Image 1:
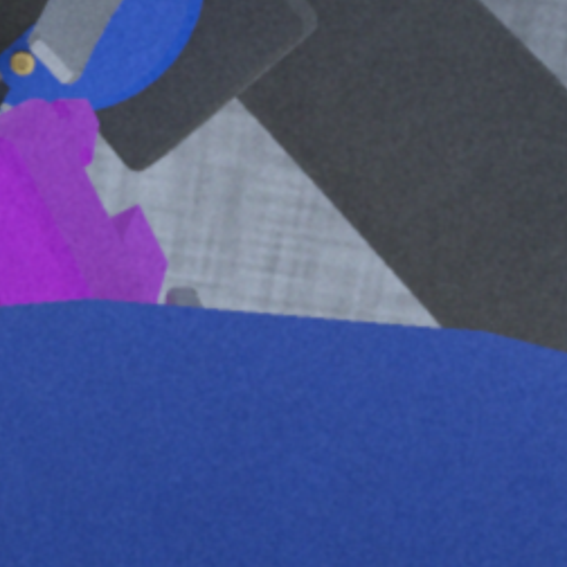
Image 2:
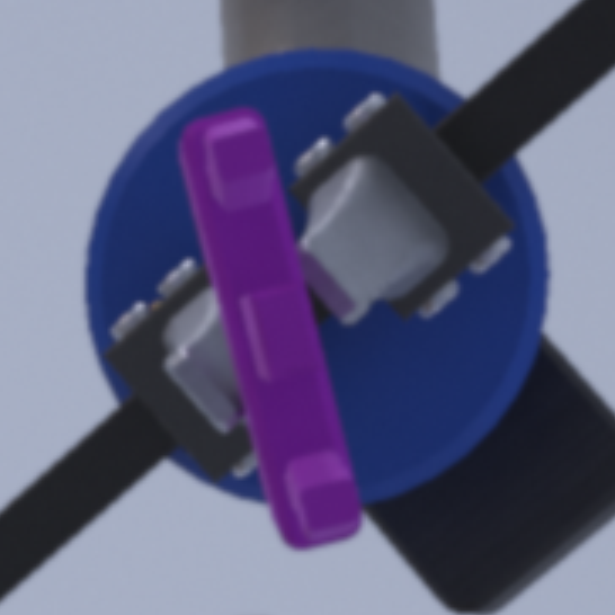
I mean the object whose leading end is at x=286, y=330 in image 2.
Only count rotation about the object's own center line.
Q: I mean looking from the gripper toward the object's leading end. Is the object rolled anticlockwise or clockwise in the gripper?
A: Anticlockwise

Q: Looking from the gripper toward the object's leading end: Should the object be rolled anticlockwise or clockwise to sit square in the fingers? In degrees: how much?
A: Clockwise, 27°

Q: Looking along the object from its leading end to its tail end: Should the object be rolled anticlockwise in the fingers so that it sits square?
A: Yes
